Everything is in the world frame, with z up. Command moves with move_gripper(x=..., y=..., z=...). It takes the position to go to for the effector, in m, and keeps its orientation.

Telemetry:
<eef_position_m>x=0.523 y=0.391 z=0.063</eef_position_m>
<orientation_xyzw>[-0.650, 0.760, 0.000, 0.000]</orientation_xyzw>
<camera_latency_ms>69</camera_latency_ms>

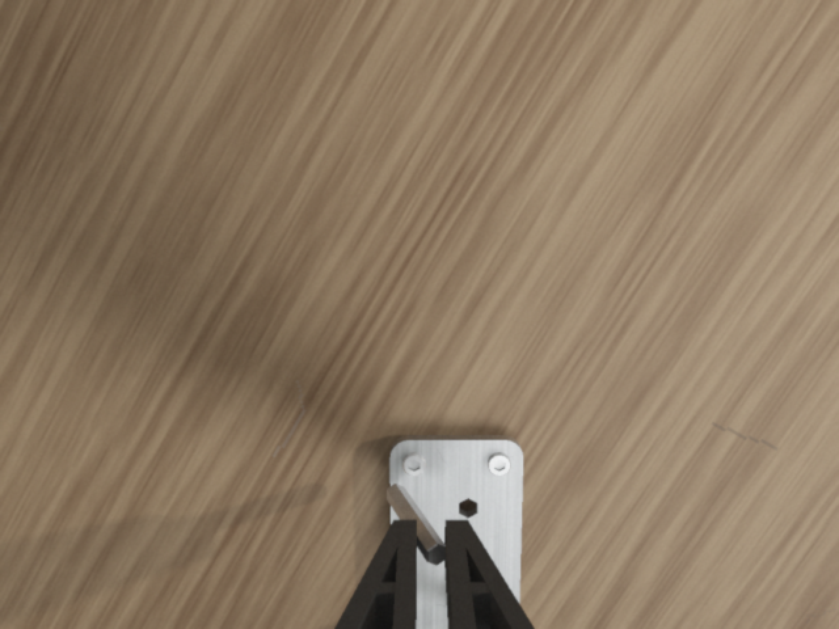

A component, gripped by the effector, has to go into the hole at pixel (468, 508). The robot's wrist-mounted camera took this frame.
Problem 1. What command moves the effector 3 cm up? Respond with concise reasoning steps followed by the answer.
Now at x=0.523 y=0.391 z=0.063
Move by x=0.000 y=0.000 z=0.030
x: 0.523 + 0.000 = 0.523
y: 0.391 + 0.000 = 0.391
z: 0.063 + 0.030 = 0.093
=> move_gripper(x=0.523, y=0.391, z=0.093)
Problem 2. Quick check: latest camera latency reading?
69 ms
